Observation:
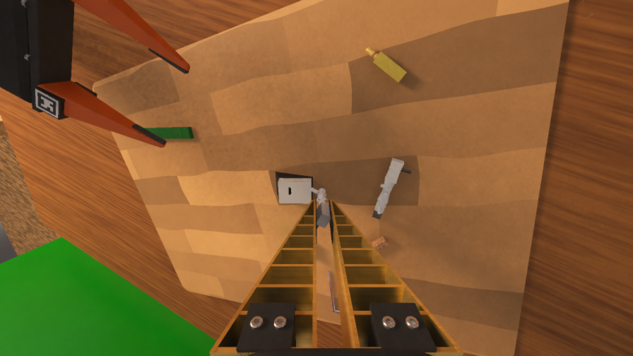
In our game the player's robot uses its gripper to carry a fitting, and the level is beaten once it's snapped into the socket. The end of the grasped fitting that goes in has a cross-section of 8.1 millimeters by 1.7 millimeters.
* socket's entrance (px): [289, 191]
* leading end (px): [321, 188]
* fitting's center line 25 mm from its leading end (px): [321, 199]
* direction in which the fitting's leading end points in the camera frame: [0.00, -0.35, 0.94]
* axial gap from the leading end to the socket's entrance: 0 mm
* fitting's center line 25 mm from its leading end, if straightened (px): [321, 199]
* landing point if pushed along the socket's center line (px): [321, 188]

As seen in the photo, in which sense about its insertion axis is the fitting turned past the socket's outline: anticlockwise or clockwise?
clockwise

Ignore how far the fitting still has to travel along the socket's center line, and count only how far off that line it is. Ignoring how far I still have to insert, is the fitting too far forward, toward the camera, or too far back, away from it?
It's too far forward.

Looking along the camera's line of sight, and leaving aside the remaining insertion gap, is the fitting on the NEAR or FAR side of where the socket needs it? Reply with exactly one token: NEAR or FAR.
NEAR

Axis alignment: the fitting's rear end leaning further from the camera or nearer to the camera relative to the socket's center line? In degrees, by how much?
1° nearer
